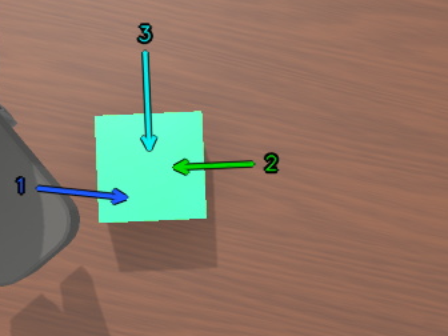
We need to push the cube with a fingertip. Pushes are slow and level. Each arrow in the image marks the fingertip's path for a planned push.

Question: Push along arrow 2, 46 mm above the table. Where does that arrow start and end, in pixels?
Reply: From [252, 164] to [175, 167]

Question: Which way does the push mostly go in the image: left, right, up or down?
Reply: left

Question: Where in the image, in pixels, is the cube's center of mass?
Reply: [150, 169]

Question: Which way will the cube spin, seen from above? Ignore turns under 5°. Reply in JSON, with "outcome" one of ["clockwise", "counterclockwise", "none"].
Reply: {"outcome": "none"}
